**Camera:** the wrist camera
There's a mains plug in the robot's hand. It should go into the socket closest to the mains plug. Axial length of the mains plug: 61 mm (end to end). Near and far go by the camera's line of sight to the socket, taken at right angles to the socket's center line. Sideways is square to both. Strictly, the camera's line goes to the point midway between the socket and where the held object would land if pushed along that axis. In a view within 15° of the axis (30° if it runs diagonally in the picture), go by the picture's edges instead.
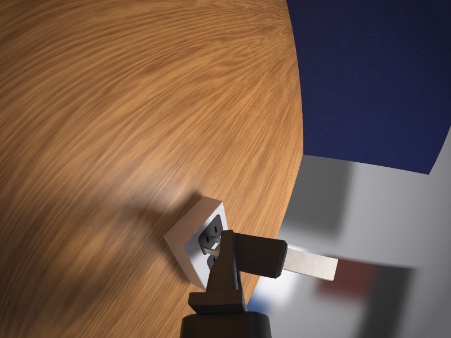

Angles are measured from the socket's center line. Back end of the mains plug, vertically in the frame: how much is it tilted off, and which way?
6.9°, up
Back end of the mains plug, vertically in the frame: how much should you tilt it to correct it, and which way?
6.9°, down
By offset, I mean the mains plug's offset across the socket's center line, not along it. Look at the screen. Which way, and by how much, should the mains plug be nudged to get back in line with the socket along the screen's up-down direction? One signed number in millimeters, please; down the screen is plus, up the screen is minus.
-8.4 mm
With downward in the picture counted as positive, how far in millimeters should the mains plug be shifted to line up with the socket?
-8.4 mm
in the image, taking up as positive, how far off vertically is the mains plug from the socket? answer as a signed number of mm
-8.4 mm
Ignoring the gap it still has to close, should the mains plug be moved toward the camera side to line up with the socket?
No
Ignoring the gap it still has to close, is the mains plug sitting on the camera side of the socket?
Yes
